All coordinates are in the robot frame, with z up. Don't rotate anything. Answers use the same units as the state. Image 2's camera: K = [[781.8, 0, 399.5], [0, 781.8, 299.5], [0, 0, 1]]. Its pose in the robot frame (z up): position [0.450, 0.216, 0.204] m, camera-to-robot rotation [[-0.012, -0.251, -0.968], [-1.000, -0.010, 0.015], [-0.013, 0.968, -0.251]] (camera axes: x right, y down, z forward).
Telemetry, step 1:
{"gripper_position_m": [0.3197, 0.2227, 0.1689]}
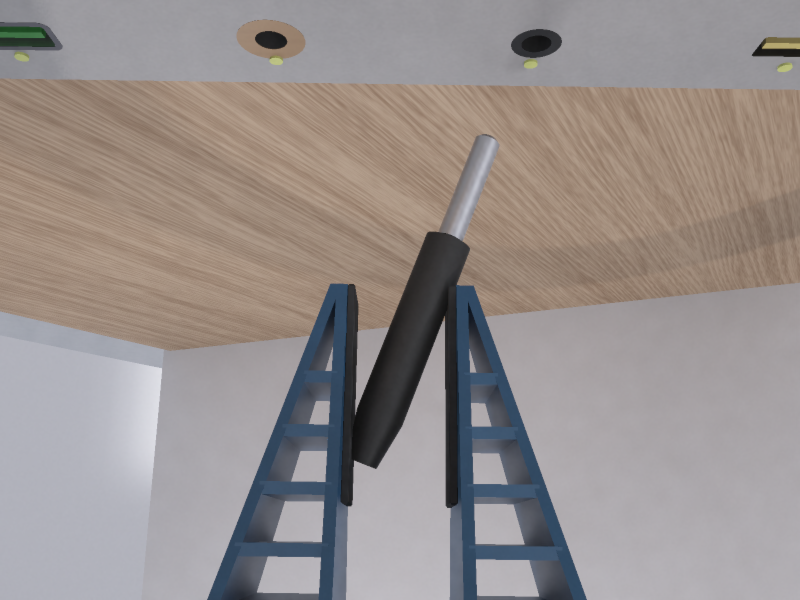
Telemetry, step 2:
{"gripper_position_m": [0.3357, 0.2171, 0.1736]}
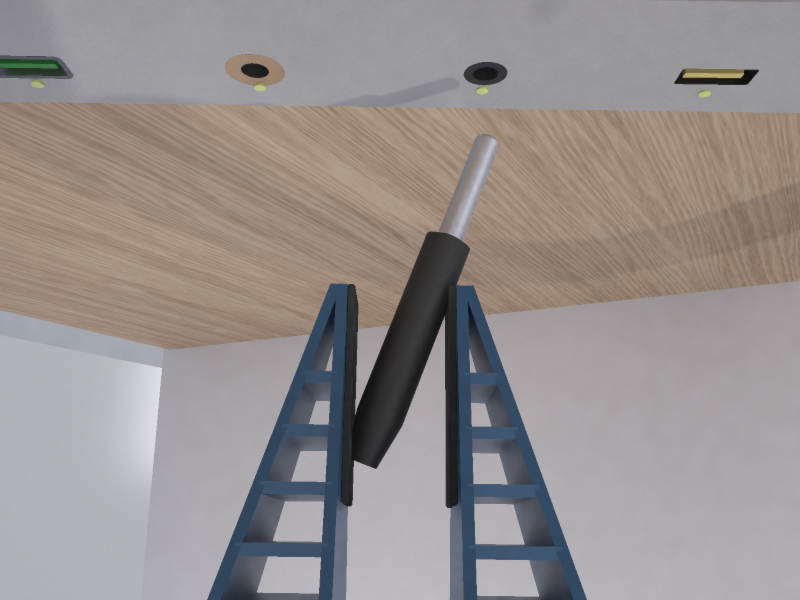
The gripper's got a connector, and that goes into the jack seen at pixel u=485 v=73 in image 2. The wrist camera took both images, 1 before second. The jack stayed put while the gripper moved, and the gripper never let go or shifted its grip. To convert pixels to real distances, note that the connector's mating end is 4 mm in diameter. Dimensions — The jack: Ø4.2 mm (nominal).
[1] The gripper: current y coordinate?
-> 0.2171
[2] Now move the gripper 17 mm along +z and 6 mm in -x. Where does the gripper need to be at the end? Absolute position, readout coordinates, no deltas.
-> [0.3297, 0.2171, 0.1906]
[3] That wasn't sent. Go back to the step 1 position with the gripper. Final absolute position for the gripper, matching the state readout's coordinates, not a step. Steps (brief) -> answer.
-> Now at [0.3357, 0.2171, 0.1736]
Move by [-0.0160, 0.0056, -0.0047]
x: 0.3357 - 0.0160 = 0.3197
y: 0.2171 + 0.0056 = 0.2227
z: 0.1736 - 0.0047 = 0.1689
So: [0.3197, 0.2227, 0.1689]
